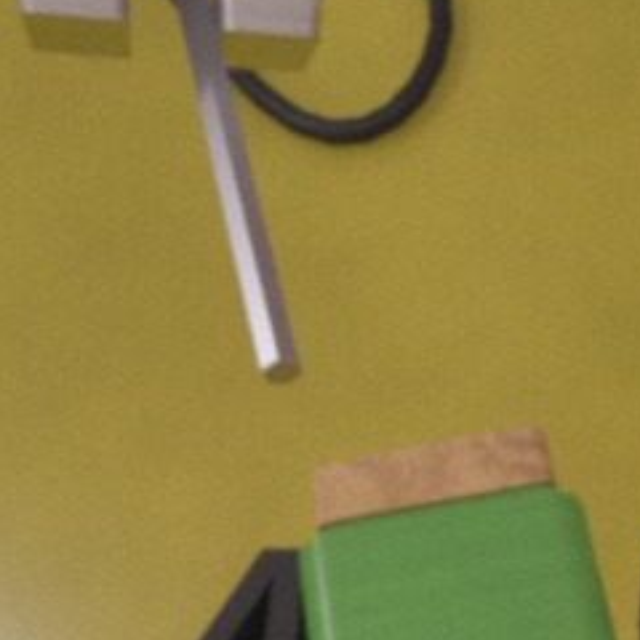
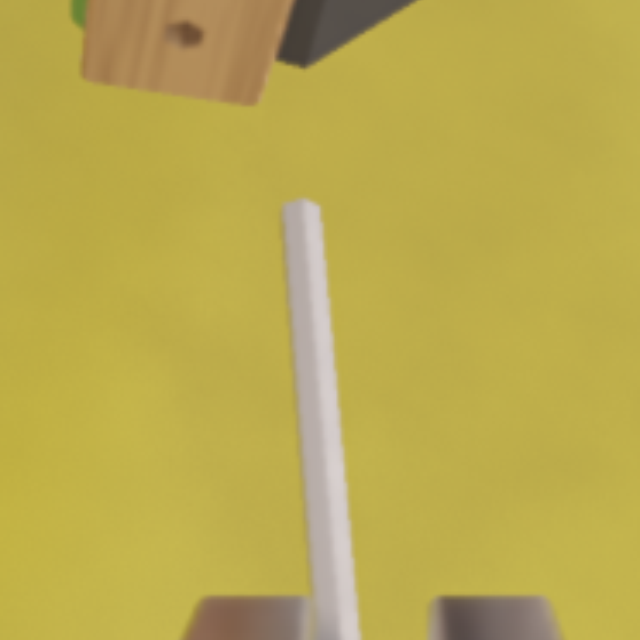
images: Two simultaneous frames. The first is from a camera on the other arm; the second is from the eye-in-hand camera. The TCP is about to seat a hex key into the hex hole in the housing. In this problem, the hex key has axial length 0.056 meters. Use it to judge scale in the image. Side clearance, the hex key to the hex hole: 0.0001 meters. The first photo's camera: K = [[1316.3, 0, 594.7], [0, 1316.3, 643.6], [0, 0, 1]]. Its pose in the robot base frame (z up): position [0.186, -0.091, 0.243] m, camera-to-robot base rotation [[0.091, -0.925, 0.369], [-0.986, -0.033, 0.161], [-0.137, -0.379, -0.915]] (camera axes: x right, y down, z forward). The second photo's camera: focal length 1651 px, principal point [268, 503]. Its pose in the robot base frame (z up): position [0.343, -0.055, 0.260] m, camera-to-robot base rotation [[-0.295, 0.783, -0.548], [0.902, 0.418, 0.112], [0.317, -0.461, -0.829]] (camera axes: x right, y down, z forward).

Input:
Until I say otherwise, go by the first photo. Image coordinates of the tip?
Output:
[282, 372]
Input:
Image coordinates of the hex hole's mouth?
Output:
[442, 510]
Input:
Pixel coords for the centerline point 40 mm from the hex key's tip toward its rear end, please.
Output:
[205, 53]
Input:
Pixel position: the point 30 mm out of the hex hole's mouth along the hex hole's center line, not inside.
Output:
[391, 234]
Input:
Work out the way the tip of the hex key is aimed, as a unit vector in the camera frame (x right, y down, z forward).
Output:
[0.29, 0.86, -0.43]
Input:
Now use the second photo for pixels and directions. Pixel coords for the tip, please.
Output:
[299, 209]
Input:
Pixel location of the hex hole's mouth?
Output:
[183, 35]
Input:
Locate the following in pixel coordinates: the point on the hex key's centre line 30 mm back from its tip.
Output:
[326, 524]
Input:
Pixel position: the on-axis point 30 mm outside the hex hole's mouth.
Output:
[164, 325]
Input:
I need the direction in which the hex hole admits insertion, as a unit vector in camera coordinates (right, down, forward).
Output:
[0.03, -0.91, 0.42]
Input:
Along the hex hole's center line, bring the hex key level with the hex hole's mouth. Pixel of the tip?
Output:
[303, 55]
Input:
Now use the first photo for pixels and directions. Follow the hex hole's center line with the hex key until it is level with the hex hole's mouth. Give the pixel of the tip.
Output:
[302, 538]
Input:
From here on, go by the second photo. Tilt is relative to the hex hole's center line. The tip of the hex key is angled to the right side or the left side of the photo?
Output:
It is angled to the left side.
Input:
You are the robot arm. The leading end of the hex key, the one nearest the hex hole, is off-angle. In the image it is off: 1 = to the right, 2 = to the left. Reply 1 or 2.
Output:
2
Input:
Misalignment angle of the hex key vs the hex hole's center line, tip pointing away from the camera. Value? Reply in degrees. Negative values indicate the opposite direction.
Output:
1
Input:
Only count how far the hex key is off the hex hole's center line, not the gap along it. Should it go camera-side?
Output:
Yes.
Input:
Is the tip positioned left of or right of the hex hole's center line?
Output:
right
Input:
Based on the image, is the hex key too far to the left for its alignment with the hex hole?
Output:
No
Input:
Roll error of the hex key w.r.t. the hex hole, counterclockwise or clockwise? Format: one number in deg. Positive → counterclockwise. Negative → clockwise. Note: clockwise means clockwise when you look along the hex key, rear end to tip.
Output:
1
